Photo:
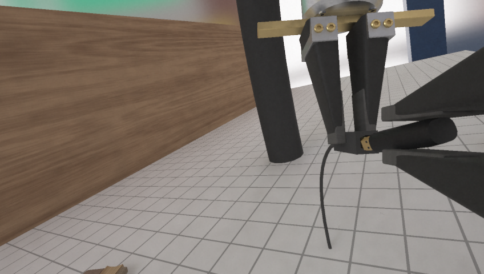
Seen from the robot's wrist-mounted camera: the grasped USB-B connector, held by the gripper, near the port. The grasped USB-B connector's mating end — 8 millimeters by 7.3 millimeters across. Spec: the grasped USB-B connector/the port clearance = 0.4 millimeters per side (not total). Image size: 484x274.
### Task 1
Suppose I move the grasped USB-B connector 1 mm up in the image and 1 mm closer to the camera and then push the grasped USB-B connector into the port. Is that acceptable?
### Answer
No. That move goes the wrong way. Tilt the grasped USB-B connector's tail end 8° down in the image and 4° closer to the camera, pivoting on its tip. Twist it 15° clockwise, as seen from its tail end. Move the grasped USB-B connector 1 mm up in the image and 1 mm farther from the camera. Then slide it straight in.

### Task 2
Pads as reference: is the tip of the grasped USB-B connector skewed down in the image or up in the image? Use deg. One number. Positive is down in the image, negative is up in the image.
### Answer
+7
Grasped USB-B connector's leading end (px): [367, 143]
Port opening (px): [367, 142]
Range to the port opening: 16.7 cm
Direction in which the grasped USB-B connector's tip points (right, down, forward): [-0.03, 0.13, 0.99]
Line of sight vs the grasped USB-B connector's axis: 30°
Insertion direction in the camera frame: [0.05, 0.00, 1.00]
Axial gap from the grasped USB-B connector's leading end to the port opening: 4 mm
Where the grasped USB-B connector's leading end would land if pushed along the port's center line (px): [365, 143]
